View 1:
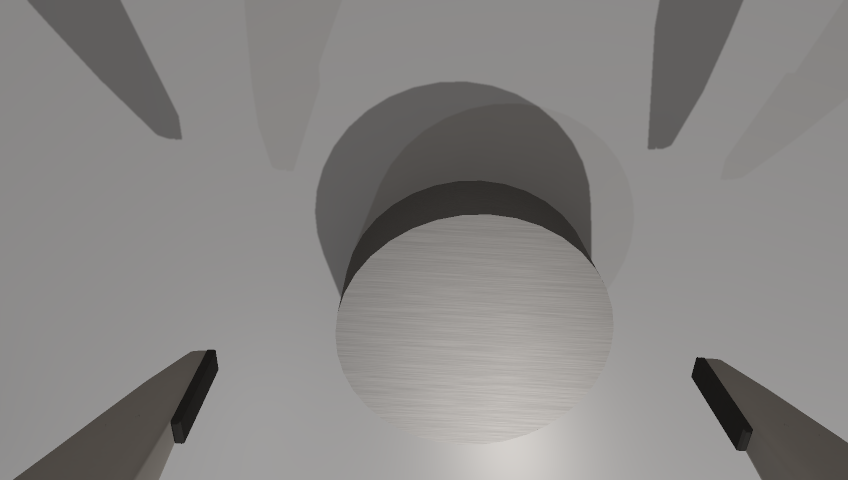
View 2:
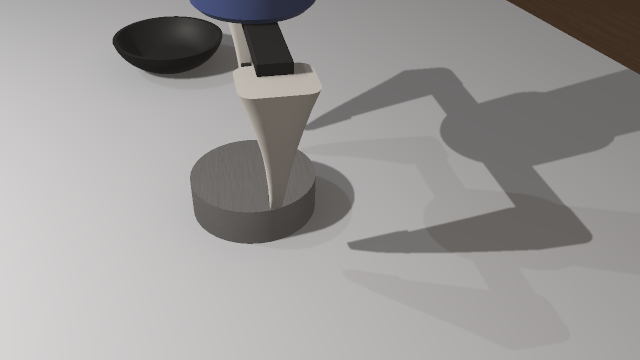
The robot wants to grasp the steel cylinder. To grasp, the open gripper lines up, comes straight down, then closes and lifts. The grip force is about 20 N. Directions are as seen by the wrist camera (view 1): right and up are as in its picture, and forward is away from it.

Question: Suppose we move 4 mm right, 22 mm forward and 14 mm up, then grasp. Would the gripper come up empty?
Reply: No
